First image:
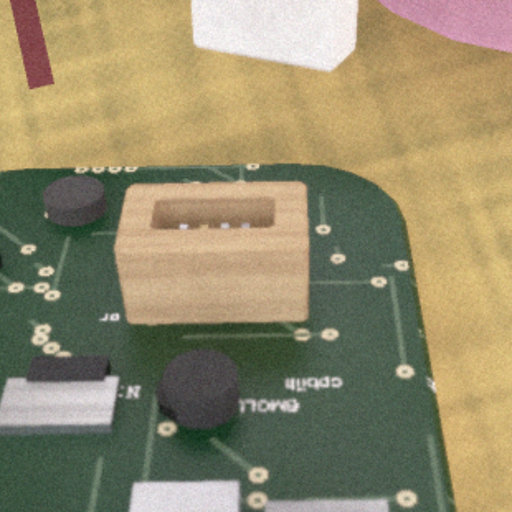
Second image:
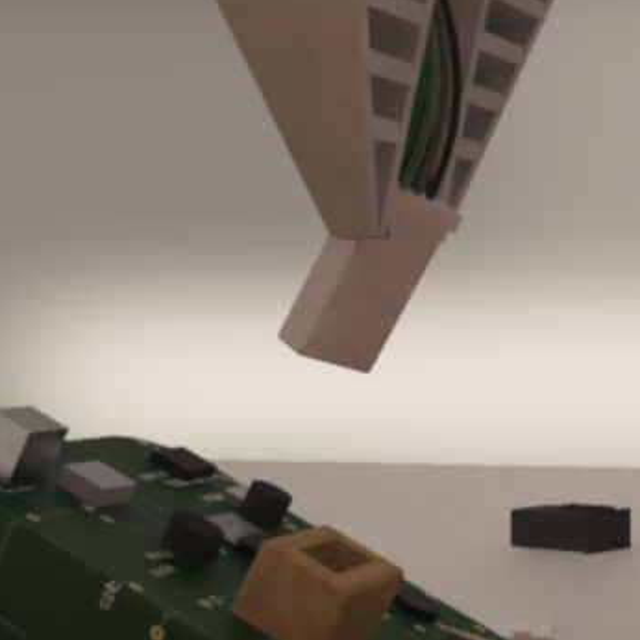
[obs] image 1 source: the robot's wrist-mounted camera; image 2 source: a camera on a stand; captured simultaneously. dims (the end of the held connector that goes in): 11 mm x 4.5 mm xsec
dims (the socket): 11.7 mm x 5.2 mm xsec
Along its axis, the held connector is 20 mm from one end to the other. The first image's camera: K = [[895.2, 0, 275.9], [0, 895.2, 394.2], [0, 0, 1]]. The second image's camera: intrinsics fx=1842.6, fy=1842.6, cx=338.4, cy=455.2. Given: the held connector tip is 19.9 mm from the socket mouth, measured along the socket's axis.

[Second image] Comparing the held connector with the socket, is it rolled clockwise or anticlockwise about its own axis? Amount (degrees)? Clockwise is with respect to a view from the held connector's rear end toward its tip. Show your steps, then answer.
Across its tip, its midline runs from [311, 346] to [335, 366]
Matched to the socket, that would run from [306, 345] to [340, 367]
So it's rolled about 25° clockwise
Final answer: clockwise, 25°
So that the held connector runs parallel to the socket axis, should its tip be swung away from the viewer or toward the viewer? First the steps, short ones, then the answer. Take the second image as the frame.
If it were straight, the held connector would be seen about 80° from end-on
It's seen about 78° from end-on
Its rear end leans 80 - 78 = 2° toward the viewer, so its tip points away from the viewer
Final answer: toward
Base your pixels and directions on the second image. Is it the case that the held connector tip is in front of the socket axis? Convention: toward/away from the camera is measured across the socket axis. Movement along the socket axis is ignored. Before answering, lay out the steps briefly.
The second image: tip at [323, 356], socket at [337, 555]
The first image: tip at [274, 49], socket at [213, 212]
Let g be the gap along the axis, d the offset away from the second image's camera, and s the offset to the right in the second image
s ≈ -10.6 mm
In the second image it looks 18.2 mm out along the axis: 0.96 g + 0.27 d + 0.01 s = 18.2
In the first image it looks 5.3 mm across the axis (right is positive): -0.98 d - 0.22 s = 5.3
Solving: g = 19.9 mm, d = -3.0 mm
Final answer: yes
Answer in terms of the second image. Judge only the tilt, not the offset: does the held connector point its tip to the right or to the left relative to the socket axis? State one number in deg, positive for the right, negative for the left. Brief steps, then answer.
Tip at [323, 356]
10 mm back along its center line: [366, 273]
If it were straight, that would be at [363, 270]
The difference has a component of 4.4 px to the right
At about 9.6 px/mm, that's 4.4 / 9.6 = 0.5 mm
Its rear end leans asin(0.5 / 10) = 3° that way, so its tip points to the left
Final answer: -3
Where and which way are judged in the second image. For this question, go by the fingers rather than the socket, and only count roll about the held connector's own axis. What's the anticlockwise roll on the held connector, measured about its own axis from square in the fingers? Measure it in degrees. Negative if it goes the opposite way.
-25
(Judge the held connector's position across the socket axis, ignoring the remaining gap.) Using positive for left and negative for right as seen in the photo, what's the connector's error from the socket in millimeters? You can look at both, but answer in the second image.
+10.6 mm
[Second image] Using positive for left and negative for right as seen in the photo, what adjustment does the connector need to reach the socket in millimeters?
-10.6 mm
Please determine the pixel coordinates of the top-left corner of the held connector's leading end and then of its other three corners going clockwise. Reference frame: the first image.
[191, 48], [221, 27], [356, 51], [332, 74]
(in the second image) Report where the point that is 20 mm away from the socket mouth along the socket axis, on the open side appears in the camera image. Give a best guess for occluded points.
[416, 393]
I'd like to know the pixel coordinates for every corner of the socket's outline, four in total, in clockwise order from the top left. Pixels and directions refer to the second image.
[297, 549], [337, 538], [375, 560], [337, 573]
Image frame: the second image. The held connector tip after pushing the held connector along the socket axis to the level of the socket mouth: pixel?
[246, 520]
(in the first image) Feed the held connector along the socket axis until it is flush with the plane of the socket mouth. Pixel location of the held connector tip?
[279, 270]
